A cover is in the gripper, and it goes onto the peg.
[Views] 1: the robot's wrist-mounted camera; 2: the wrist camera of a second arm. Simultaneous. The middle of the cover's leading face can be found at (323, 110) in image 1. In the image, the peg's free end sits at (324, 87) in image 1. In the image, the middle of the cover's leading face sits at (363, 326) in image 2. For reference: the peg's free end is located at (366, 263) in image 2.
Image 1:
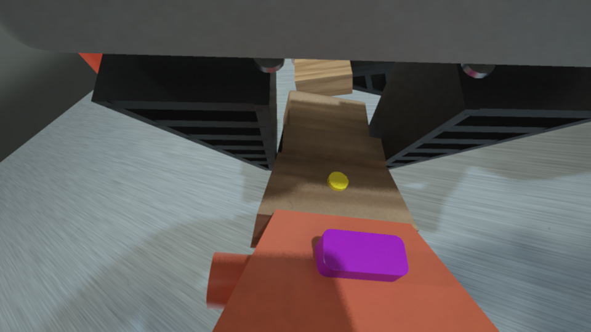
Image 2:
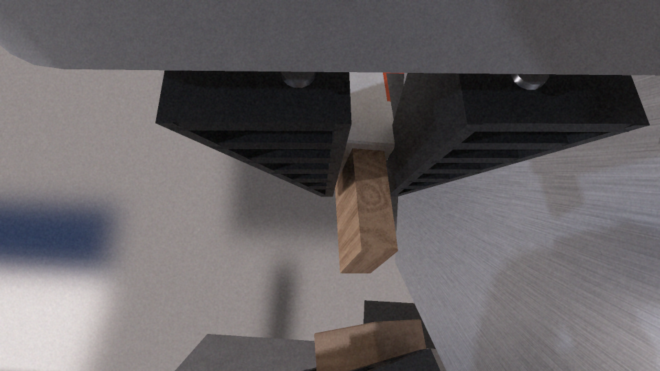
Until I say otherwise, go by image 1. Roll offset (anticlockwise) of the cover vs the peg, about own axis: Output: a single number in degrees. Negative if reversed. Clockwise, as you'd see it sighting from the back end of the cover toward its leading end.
-20
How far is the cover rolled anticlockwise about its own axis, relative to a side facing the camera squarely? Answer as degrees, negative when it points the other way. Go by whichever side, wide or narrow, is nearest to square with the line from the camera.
-17
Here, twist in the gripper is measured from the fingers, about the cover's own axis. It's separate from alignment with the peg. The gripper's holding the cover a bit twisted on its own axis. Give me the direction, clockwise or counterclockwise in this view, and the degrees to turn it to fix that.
Counterclockwise, 9°
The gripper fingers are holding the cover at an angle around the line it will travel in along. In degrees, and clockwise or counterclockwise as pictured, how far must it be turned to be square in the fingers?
9 degrees, counterclockwise
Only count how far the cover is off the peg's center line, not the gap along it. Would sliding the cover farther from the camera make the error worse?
No
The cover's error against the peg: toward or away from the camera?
Toward
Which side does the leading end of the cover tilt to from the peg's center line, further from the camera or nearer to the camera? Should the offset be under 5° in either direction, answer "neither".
neither
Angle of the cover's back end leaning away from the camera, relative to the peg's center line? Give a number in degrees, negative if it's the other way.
3
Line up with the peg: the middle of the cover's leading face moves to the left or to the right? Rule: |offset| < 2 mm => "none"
none
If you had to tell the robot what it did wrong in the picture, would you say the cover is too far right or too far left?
I'd say it's too far left.
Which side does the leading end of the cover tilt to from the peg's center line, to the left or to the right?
right
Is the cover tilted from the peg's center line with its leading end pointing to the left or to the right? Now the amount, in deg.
2° right
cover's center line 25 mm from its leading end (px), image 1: (325, 162)
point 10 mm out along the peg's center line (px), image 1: (325, 102)
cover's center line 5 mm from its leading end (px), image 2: (366, 346)
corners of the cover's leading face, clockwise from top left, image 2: (312, 333), (374, 321), (422, 318), (355, 330)
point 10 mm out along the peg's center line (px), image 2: (369, 298)
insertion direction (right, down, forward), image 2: [-0.04, -0.89, 0.45]
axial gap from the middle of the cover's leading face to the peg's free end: 17.2 mm
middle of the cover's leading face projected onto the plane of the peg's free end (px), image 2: (358, 264)
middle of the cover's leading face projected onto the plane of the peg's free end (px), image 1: (320, 83)
